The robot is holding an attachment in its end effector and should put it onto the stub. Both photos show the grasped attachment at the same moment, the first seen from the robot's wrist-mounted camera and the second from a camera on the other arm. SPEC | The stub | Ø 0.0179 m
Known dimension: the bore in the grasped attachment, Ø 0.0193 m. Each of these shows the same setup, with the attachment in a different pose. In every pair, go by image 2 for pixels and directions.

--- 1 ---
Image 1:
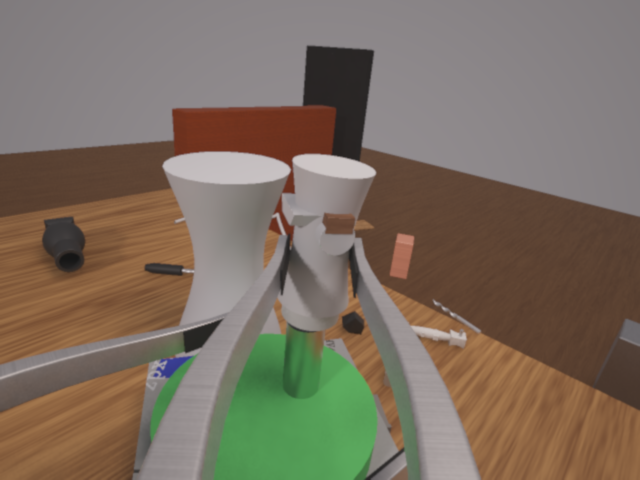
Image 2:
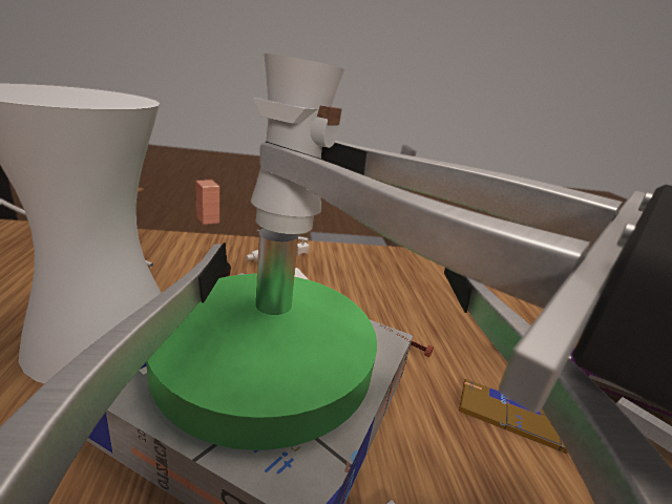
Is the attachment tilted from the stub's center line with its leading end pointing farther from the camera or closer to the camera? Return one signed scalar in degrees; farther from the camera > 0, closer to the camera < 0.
-2
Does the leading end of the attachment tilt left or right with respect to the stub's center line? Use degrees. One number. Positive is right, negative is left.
-3
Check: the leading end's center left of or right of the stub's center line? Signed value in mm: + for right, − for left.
+2.1
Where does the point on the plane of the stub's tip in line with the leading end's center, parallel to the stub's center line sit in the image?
(283, 234)
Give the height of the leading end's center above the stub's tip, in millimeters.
5.2 mm

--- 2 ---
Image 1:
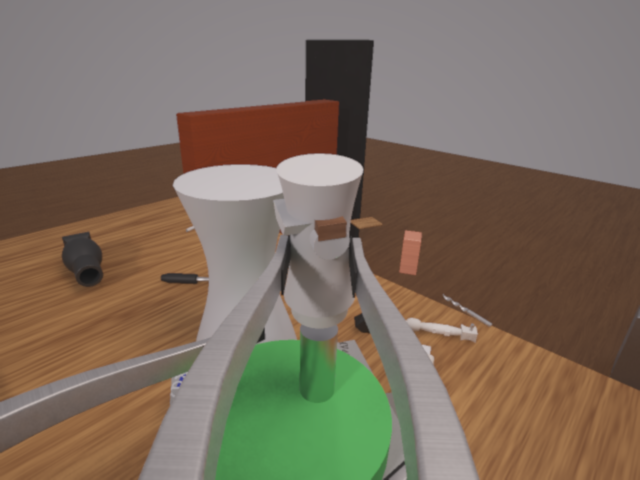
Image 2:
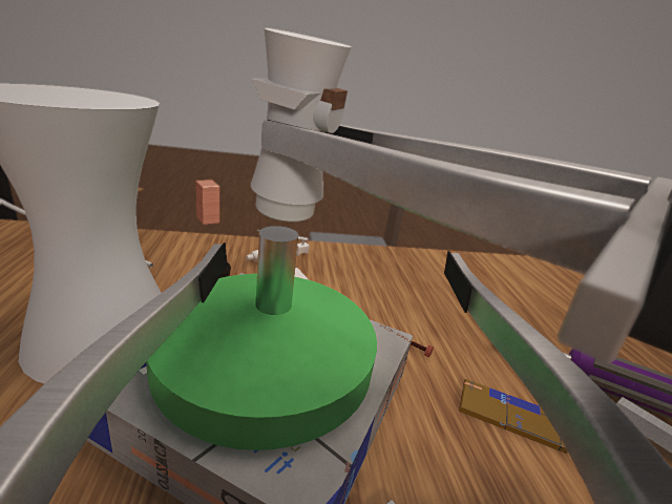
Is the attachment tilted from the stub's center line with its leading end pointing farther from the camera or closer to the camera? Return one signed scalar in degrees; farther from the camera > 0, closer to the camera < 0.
+5
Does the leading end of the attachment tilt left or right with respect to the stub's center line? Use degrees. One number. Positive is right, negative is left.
-3
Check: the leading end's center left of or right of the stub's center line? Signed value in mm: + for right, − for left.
+1.9
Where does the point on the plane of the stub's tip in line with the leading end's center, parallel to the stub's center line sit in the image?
(283, 235)
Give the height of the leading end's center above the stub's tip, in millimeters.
13.2 mm
